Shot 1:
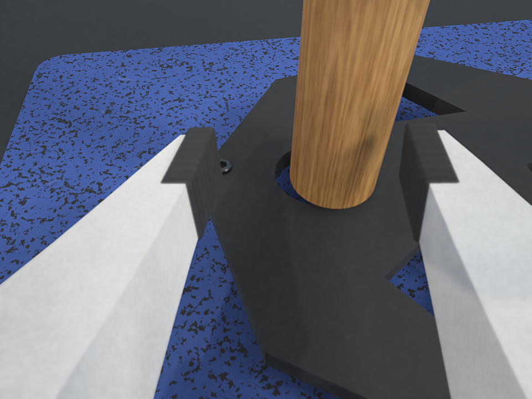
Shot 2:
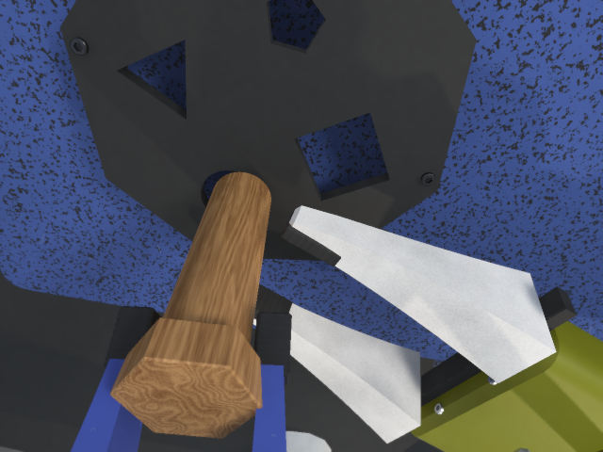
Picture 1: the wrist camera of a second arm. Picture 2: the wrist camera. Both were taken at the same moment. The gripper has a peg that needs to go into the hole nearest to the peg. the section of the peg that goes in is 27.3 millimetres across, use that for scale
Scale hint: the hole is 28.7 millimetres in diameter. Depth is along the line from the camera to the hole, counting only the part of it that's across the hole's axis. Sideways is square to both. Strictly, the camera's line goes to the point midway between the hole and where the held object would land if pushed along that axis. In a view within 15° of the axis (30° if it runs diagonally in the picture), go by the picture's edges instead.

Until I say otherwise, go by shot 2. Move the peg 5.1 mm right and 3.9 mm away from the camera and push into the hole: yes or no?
No. That move goes the wrong way. Shift the peg 5.1 mm left and 3.9 mm away from the camera. Then push it straight in.

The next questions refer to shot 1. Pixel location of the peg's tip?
[332, 176]

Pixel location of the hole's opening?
[317, 173]

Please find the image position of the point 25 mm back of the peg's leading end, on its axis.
[344, 112]

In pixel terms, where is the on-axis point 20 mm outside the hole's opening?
[323, 125]

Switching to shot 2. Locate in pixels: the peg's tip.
[242, 198]

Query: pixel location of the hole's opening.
[230, 197]

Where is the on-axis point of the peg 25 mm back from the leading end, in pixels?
[233, 229]

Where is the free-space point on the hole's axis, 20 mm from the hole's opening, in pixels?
[222, 221]

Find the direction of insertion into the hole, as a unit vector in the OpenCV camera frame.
[0.03, -0.58, 0.81]

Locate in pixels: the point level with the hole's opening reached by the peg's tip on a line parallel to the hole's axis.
[243, 194]

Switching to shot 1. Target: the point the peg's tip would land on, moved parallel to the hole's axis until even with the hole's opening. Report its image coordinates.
[331, 184]
